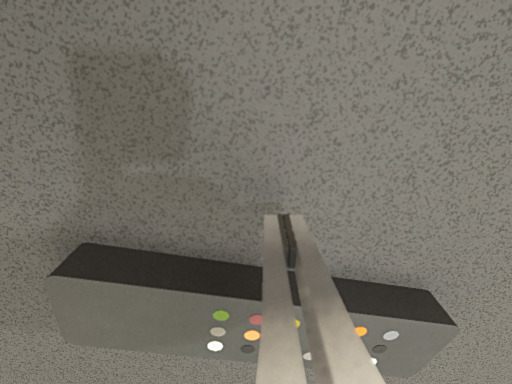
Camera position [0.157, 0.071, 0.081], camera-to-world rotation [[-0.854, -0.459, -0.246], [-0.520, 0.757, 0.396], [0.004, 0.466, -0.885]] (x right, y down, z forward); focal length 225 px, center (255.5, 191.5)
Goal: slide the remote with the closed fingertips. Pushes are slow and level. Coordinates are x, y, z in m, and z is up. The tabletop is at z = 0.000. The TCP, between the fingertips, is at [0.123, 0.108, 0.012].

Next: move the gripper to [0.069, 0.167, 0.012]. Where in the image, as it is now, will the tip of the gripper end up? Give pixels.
[301, 342]

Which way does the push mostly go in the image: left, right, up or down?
down

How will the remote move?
It slides, and turns clockwise by about 25° (seen from above).

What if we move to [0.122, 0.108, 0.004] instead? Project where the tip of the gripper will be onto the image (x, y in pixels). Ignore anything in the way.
[282, 212]

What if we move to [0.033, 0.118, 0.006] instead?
[413, 303]
